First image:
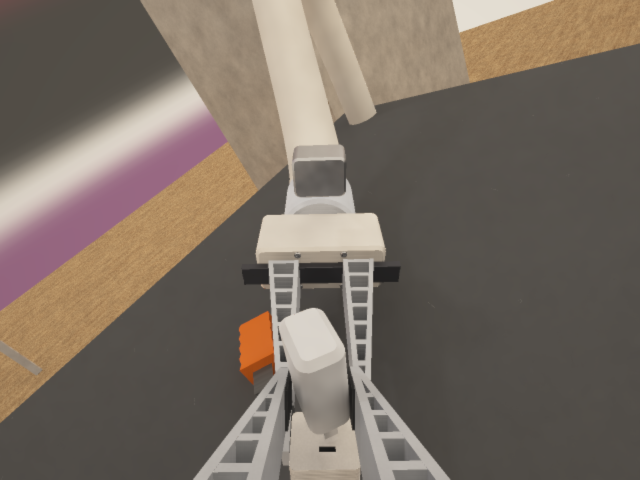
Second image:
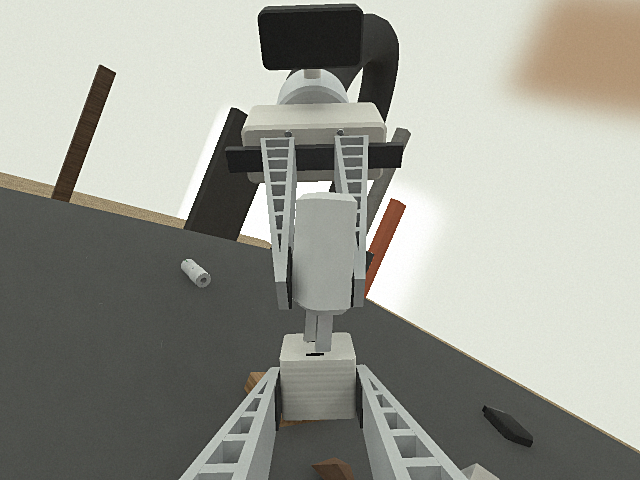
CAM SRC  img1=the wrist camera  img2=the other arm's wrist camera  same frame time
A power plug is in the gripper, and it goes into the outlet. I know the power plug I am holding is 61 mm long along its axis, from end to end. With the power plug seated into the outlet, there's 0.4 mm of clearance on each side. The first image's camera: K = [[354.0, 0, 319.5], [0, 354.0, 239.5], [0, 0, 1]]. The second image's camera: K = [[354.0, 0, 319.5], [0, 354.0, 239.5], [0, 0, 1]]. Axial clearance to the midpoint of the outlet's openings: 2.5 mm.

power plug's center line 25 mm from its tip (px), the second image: [320, 285]
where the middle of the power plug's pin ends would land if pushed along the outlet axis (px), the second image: [316, 352]
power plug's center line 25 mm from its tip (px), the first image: [319, 391]

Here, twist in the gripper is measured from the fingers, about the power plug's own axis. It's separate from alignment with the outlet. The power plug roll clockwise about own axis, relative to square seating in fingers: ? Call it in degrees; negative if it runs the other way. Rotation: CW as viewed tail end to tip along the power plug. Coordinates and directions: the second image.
-22
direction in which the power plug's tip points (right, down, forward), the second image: [-0.06, 1.00, 0.06]

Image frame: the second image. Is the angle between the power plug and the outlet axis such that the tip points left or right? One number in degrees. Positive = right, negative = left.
-5

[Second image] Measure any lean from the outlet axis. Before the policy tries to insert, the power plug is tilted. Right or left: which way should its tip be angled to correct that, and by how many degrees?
Right, 5 degrees

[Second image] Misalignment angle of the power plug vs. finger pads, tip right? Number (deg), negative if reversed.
-5

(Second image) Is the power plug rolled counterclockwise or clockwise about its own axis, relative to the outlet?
counterclockwise

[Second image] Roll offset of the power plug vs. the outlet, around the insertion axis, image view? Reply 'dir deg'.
ccw 22

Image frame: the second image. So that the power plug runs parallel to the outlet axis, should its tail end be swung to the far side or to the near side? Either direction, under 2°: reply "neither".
near side
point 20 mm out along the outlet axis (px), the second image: [313, 301]
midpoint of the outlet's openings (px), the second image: [314, 347]
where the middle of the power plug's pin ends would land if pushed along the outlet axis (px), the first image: [325, 425]
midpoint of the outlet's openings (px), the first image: [327, 434]

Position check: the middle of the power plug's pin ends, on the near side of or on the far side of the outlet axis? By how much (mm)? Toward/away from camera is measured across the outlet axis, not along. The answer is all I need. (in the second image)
4 mm to the near side

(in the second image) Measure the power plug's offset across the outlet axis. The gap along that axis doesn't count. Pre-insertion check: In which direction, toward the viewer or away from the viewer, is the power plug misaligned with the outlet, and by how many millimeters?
Toward the viewer, 4 mm

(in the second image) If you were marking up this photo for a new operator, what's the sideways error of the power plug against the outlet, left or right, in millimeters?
Right, 1 mm

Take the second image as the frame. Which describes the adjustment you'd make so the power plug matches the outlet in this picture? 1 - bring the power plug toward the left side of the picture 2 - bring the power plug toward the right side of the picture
1
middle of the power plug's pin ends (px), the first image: [325, 422]
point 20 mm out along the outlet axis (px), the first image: [326, 406]
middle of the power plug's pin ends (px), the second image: [316, 346]
